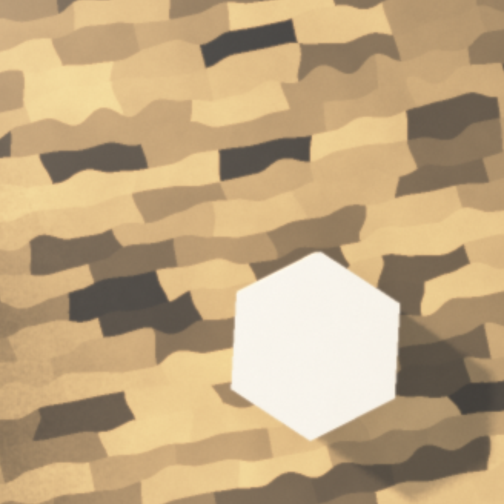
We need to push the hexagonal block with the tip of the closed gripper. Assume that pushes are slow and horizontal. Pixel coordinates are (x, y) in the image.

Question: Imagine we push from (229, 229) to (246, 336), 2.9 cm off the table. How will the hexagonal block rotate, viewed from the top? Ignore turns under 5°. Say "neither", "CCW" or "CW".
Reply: CCW

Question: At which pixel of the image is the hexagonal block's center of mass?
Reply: (311, 342)

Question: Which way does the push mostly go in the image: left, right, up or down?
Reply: down
